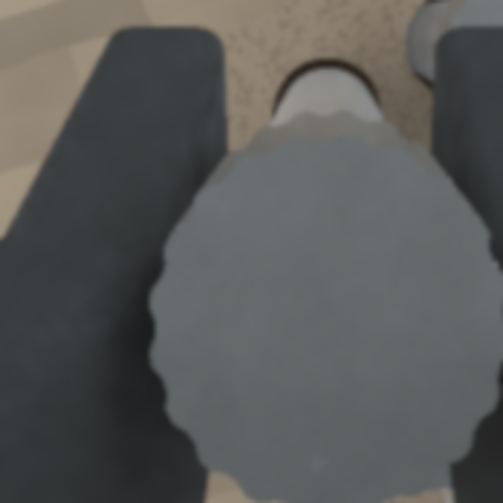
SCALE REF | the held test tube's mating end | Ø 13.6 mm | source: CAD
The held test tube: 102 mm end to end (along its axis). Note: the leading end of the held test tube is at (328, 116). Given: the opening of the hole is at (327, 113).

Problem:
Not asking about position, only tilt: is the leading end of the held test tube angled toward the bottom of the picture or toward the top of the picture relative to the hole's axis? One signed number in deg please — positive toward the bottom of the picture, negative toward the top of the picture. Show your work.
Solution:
Leading end at (328, 116)
50 mm back along its center line: (328, 165)
If it were straight, that would be at (327, 163)
The difference has a component of 2.4 px toward the bottom of the picture
At about 10.79 px/mm, that's 2.4 / 10.79 = 0.2 mm
Its rear end leans asin(0.2 / 50) = 0° that way
Final answer: 0

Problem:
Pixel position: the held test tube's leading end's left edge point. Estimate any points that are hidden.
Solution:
(285, 116)

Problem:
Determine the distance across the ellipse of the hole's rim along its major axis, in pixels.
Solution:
114

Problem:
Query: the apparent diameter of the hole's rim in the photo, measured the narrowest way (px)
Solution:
110

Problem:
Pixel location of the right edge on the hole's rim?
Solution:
(382, 113)

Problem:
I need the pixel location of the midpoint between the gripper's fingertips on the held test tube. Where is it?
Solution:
(329, 163)

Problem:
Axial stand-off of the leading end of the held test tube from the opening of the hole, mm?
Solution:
Unclear when looking along the axis: about 0 to 10 mm. A side view would settle it.

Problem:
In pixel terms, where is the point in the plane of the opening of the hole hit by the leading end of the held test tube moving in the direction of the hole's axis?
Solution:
(328, 113)
